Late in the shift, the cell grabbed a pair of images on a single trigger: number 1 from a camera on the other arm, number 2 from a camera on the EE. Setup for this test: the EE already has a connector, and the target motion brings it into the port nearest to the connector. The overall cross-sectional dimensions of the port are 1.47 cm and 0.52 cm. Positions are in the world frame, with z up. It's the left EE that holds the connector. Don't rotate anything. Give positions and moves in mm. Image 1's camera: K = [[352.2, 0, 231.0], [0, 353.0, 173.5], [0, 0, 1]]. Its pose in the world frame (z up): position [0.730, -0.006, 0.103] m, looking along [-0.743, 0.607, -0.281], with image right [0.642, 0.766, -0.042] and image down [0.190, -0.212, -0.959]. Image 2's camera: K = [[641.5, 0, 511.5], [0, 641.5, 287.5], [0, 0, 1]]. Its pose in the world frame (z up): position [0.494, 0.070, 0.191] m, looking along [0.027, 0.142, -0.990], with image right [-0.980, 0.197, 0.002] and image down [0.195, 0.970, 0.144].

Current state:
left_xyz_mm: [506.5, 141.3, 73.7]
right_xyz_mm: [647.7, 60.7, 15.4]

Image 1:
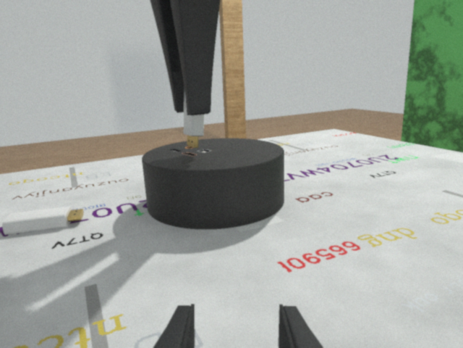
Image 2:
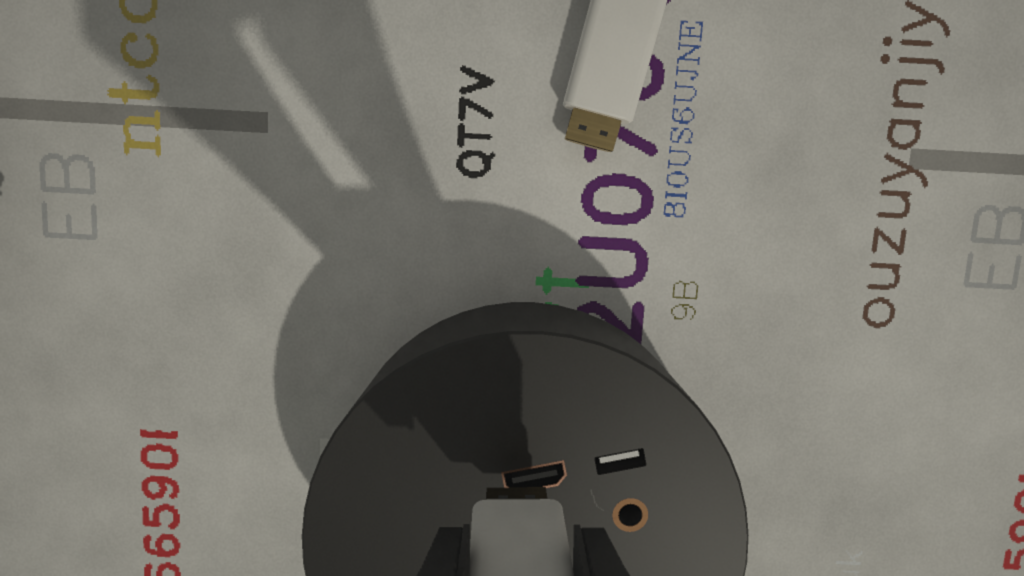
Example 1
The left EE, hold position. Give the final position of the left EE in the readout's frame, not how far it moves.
[506.5, 141.3, 73.7]
